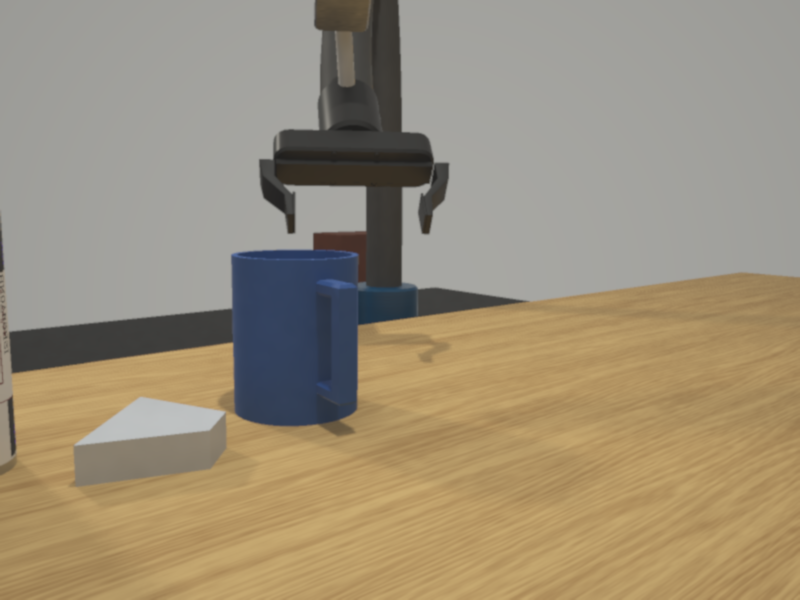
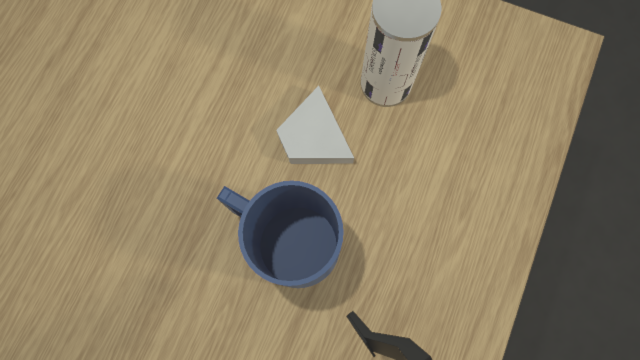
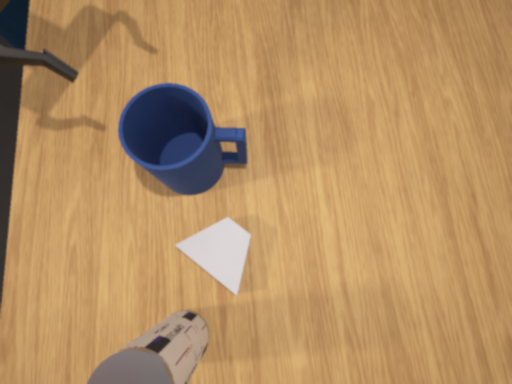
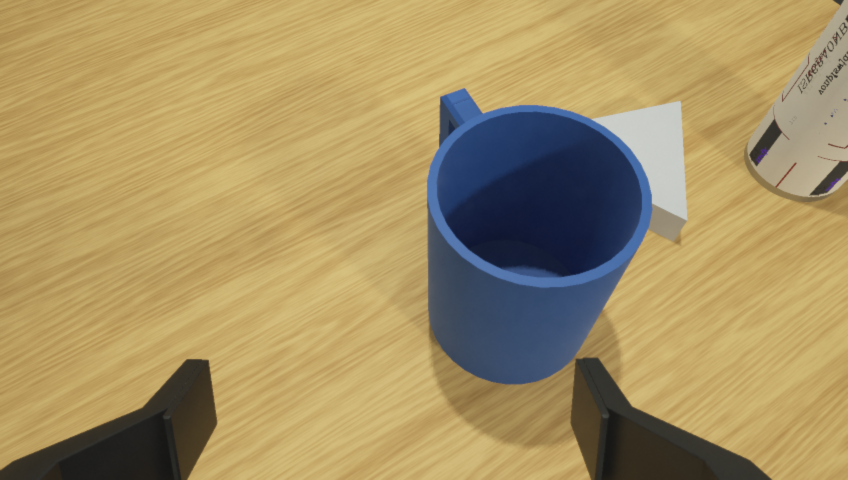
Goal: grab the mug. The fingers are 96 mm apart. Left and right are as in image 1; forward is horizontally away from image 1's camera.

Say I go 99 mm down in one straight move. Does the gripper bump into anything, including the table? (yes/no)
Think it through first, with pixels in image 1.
Path of the gripper's tip: [360, 224] to [359, 353]
Height above the table: 116 mm to 17 mm
Nothing is in the way.
Answer: no
